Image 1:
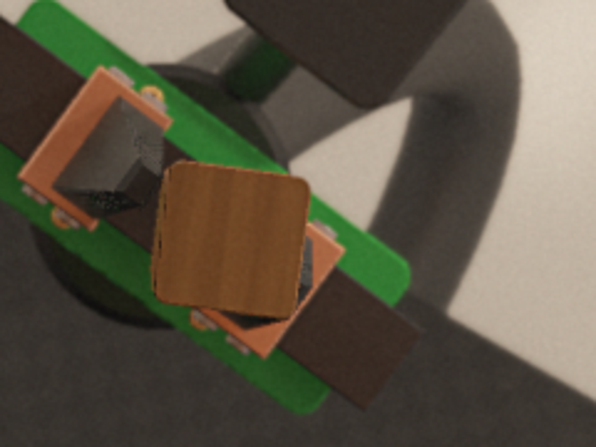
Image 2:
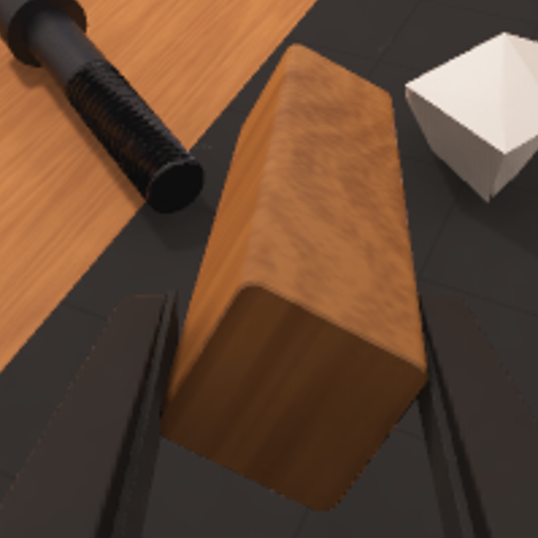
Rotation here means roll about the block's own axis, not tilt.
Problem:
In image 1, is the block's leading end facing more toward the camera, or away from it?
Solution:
toward
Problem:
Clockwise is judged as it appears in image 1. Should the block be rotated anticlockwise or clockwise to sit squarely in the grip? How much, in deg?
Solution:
29° clockwise
